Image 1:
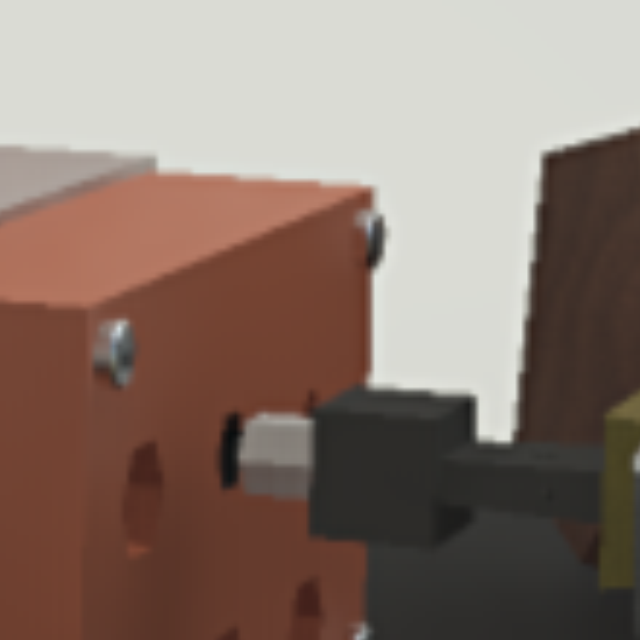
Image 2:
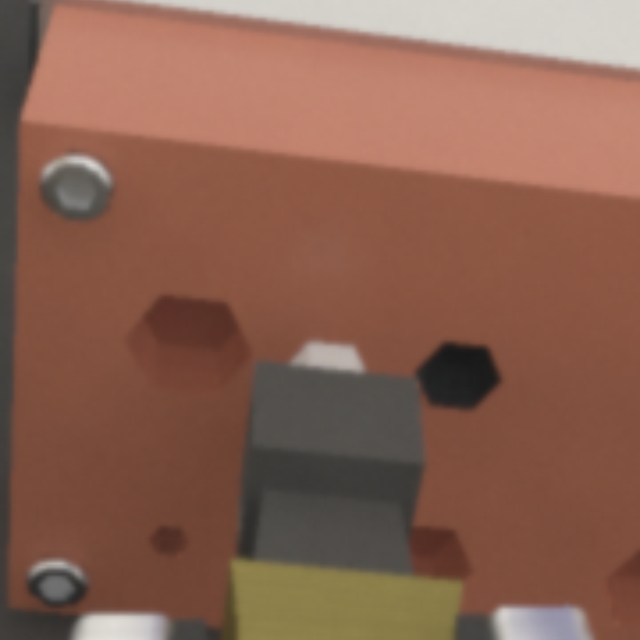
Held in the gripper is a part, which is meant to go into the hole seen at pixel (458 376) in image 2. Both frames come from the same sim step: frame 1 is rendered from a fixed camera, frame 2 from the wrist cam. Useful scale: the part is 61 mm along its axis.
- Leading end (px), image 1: (251, 453)
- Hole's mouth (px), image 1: (231, 451)
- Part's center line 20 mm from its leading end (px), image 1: (436, 469)
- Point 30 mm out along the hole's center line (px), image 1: (502, 474)
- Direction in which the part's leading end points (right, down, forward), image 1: [-0.94, -0.09, 0.33]
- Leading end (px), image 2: (325, 376)
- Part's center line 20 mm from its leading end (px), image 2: (328, 502)
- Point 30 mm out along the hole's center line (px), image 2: (482, 564)
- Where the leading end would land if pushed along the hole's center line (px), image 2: (325, 337)
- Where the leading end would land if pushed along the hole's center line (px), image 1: (187, 447)
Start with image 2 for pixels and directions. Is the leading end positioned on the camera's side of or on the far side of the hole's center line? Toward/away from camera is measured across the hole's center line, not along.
Camera's side
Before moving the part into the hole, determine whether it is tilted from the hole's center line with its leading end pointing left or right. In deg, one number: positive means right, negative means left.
0
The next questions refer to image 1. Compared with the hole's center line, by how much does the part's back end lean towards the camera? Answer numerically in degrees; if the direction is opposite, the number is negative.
0
